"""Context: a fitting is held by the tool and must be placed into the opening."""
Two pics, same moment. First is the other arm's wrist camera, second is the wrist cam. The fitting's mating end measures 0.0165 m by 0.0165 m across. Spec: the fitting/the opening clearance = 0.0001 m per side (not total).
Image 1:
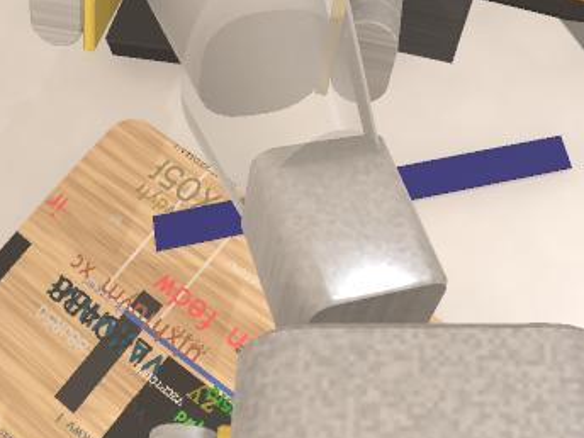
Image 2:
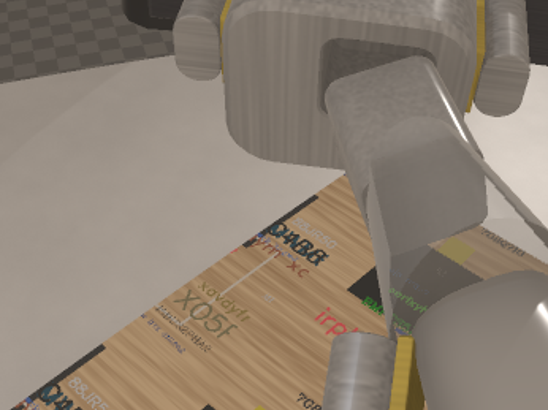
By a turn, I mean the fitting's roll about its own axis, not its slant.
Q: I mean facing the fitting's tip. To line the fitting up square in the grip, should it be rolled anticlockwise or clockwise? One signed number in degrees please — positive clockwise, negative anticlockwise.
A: -2
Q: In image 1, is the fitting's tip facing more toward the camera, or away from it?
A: toward
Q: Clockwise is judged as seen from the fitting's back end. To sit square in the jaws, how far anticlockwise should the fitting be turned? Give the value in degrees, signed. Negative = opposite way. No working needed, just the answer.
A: -2
